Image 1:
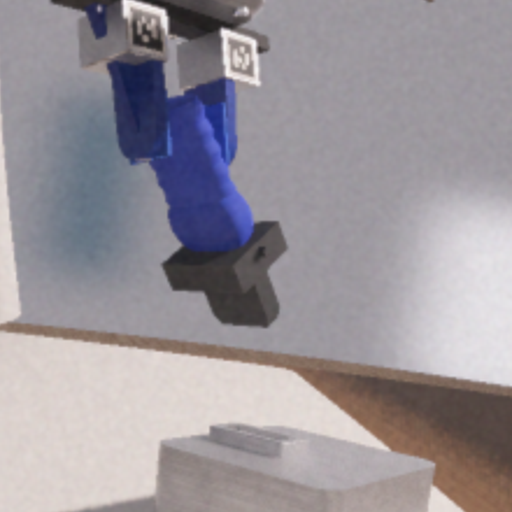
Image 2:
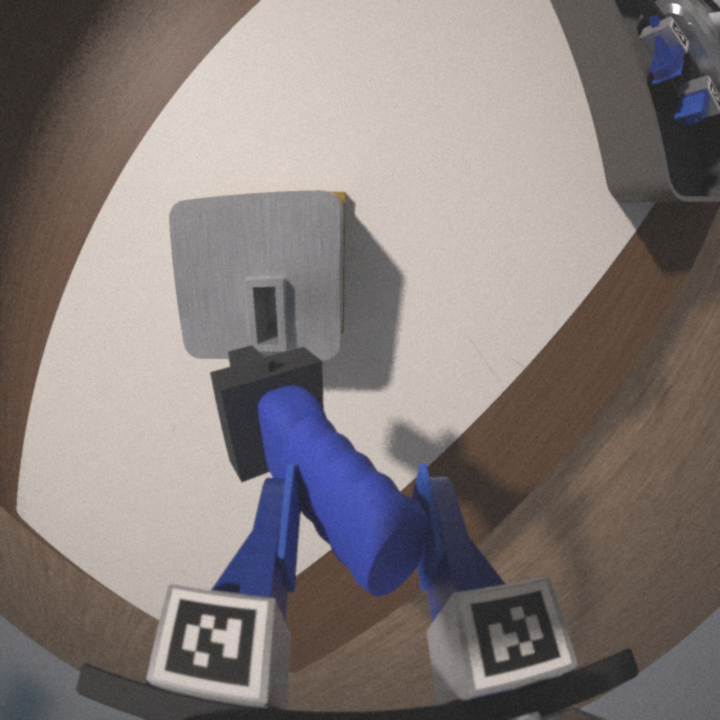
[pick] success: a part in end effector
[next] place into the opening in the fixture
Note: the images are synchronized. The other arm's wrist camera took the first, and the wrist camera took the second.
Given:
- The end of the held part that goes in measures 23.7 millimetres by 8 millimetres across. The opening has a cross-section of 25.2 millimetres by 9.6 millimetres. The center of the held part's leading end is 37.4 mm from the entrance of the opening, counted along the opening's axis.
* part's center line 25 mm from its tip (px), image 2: x=270, y=413
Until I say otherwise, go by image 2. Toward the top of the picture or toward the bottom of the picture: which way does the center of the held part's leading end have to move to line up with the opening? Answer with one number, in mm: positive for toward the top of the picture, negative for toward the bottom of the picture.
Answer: 8.8
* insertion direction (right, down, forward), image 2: [0.00, -0.41, 0.91]
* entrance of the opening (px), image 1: x=258, y=431
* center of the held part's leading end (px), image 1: x=249, y=320
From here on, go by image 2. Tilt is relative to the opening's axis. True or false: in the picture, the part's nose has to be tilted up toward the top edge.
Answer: False
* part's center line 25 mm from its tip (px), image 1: x=225, y=258
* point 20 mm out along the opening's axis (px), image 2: x=253, y=333
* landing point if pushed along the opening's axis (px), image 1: x=239, y=427
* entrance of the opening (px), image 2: x=265, y=316
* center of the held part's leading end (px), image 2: x=241, y=376
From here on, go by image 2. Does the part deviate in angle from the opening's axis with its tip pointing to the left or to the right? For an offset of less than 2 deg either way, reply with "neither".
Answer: left
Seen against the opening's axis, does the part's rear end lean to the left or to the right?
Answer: right
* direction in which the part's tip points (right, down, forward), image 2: [-0.57, -0.38, 0.72]
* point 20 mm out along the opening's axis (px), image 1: x=264, y=374
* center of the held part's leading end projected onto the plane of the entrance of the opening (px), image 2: x=266, y=335
